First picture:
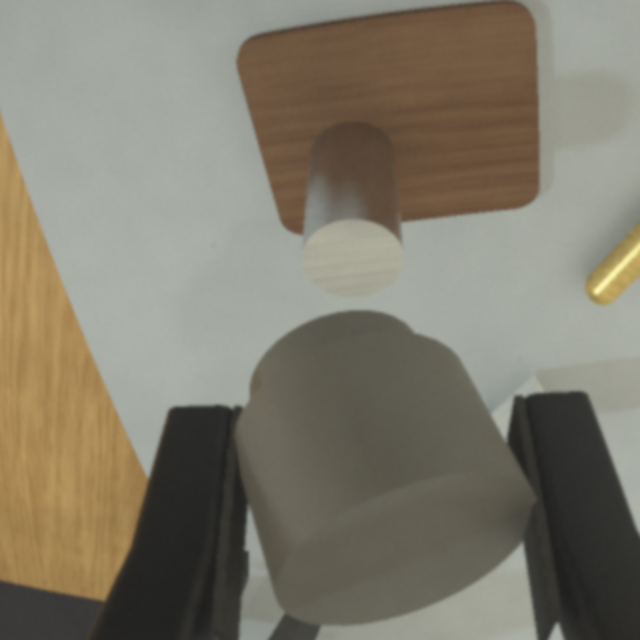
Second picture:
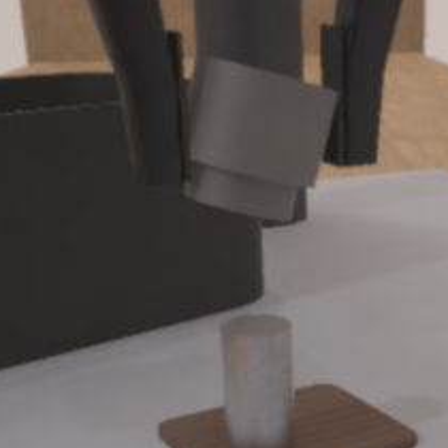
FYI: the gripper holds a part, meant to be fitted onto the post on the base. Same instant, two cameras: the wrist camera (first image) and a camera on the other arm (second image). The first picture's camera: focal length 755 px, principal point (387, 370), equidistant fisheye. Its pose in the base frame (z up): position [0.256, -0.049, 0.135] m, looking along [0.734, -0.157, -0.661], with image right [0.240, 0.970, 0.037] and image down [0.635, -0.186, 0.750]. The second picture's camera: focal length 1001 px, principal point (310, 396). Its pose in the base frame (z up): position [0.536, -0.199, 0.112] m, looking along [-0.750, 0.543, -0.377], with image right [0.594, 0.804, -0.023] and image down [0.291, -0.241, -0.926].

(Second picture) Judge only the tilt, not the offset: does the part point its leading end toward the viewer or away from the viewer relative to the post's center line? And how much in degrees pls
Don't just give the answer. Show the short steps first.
If it were straight, the part would be seen about 79° from end-on
It's seen about 85° from end-on
Its rear end leans 85 - 79 = 6° away from the viewer, so its leading end points toward the viewer
So: Toward, 6°
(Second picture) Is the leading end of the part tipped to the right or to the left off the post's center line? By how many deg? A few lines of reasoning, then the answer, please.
Leading end at (237, 207)
30 mm back along its center line: (266, 78)
If it were straight, that would be at (230, 74)
The difference has a component of 36.0 px to the right
At about 4.4 px/mm, that's 36.0 / 4.4 = 8.2 mm
Its rear end leans asin(8.2 / 30) = 16° that way, so its leading end points to the left
So: Left, 16°
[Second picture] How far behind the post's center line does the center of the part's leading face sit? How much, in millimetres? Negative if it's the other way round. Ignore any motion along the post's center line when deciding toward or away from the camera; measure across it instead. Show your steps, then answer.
The second picture: leading end at (237, 207), post at (255, 325)
The first picture: leading end at (336, 376), post at (352, 260)
Let g be the gap along the axis, d the offset away from the second picture's camera, and s the offset to the right in the second picture
s ≈ -3.1 mm
In the second picture it looks 28.0 mm out along the axis: 0.95 g + 0.31 d = 28.0
In the first picture it looks 16.6 mm out along the axis: 0.65 g - 0.73 d + 0.22 s = 16.6
Solving: g = 28.8 mm, d = 2.0 mm
So: 2.0
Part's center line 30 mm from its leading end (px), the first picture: (407, 552)
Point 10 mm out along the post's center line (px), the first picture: (353, 299)
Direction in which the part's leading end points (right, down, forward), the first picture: [-0.33, -0.70, 0.63]
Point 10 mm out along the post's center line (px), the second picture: (254, 285)
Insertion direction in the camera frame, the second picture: [0.02, 0.93, 0.38]
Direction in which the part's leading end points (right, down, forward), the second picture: [-0.24, 0.94, 0.25]
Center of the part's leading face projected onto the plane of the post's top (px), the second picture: (243, 323)
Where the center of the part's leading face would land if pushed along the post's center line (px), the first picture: (338, 248)
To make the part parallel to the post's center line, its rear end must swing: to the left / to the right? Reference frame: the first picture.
Left
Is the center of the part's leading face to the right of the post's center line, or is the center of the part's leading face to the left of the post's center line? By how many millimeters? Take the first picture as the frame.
Left, 2.5 mm
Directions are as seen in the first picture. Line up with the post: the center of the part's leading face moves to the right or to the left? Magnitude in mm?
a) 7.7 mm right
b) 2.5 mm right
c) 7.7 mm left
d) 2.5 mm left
b
